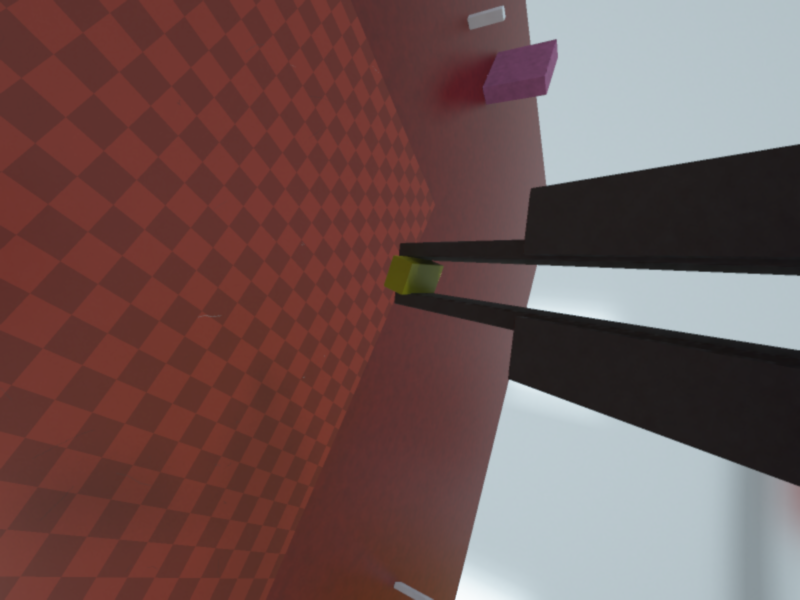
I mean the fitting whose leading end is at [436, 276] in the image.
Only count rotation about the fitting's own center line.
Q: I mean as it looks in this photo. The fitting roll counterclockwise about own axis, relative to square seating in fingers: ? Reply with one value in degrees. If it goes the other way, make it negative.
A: -16.4
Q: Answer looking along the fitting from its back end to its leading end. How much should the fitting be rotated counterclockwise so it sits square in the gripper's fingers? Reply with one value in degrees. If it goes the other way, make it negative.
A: 16.4
